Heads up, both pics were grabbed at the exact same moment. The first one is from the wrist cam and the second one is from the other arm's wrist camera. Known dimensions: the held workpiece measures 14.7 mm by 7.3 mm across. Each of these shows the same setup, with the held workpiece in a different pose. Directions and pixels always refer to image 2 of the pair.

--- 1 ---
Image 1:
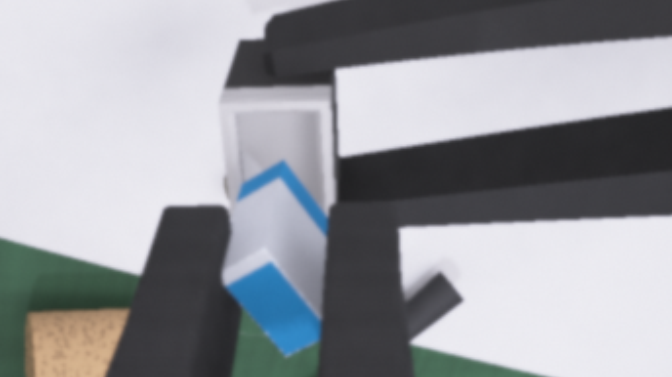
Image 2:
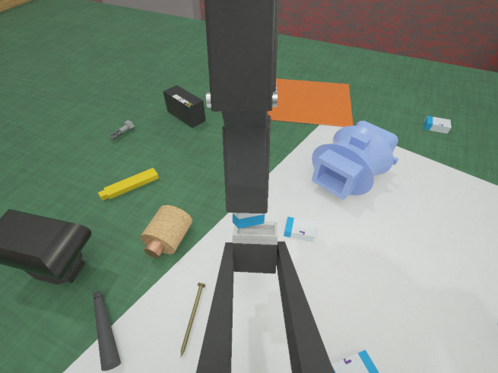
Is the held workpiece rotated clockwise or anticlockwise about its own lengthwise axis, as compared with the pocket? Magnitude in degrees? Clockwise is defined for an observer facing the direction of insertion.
31.5 degrees anticlockwise
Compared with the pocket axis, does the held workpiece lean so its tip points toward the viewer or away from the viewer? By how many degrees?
0.8 degrees toward
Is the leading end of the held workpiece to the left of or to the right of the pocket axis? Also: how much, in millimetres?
3.9 mm left

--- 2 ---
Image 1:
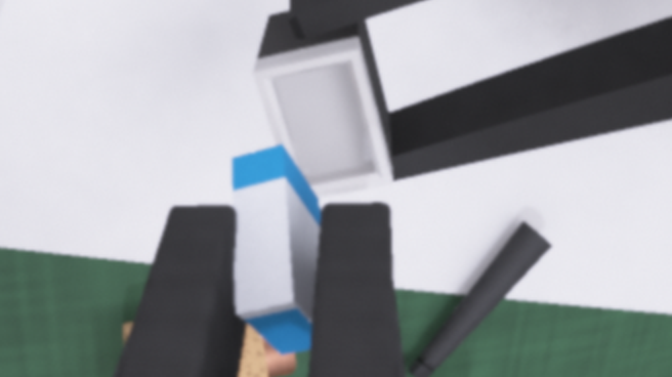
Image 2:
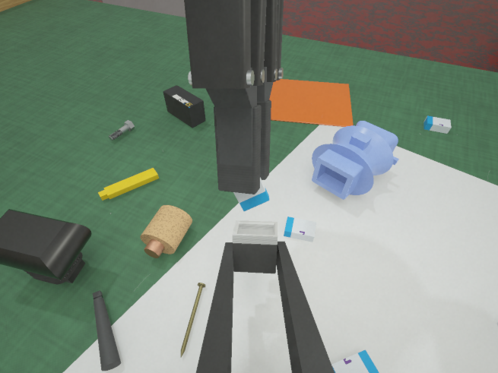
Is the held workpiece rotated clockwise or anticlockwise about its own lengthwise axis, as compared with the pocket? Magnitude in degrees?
4.6 degrees anticlockwise
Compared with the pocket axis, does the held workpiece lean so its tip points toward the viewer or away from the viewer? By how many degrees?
1.0 degrees toward
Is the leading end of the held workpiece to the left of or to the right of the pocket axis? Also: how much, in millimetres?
0.4 mm right

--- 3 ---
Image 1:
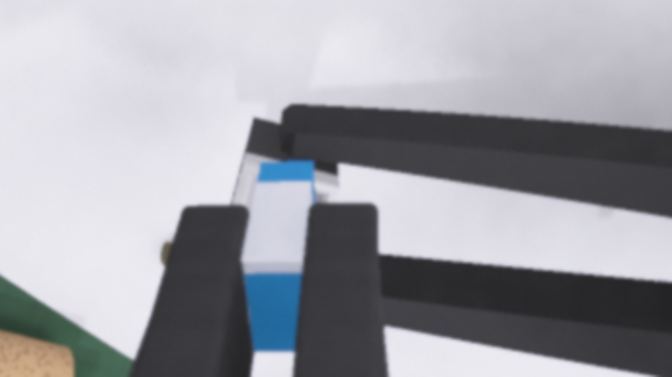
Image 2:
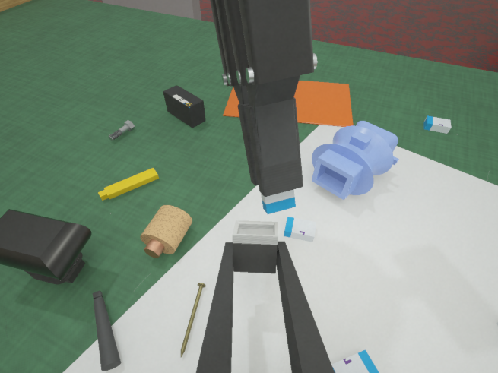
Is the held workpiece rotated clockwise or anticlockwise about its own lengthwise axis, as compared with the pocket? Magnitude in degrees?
18.2 degrees anticlockwise
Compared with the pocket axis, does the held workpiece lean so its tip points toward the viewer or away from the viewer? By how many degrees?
0.3 degrees toward
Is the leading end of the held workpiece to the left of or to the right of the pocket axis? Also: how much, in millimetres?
11.8 mm right
